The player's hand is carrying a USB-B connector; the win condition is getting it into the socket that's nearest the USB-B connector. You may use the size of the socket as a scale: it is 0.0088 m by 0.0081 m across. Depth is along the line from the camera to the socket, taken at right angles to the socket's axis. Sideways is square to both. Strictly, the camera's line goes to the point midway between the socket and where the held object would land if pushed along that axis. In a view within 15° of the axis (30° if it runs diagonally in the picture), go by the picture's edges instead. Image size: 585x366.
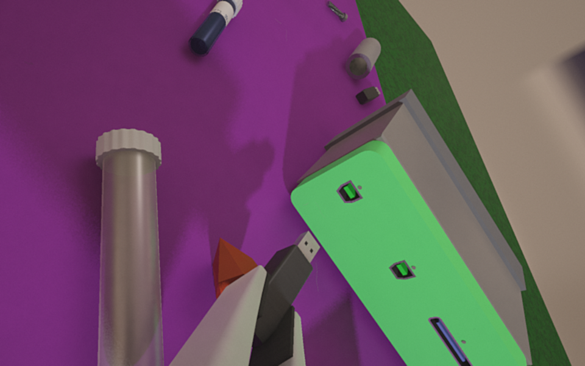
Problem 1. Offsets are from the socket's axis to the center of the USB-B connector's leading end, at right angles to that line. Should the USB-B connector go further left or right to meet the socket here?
right
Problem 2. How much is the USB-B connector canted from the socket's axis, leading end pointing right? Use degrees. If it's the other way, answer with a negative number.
0
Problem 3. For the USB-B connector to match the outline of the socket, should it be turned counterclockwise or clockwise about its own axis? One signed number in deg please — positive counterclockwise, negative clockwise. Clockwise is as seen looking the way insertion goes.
0
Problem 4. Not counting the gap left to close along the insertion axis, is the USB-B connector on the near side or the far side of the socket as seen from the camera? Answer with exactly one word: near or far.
far
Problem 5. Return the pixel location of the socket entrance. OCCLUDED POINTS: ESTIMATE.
(348, 193)
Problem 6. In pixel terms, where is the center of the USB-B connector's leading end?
(307, 241)
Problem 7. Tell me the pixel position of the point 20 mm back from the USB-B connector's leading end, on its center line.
(285, 273)
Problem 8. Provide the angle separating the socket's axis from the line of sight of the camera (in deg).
32°
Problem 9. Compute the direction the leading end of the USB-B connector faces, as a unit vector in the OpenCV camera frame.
[0.43, -0.42, 0.80]
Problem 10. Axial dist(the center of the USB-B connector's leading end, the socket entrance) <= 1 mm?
no
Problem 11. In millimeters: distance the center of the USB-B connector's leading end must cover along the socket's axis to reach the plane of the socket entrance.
41.5 mm
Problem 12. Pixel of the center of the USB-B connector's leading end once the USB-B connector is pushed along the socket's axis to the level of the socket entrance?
(340, 194)
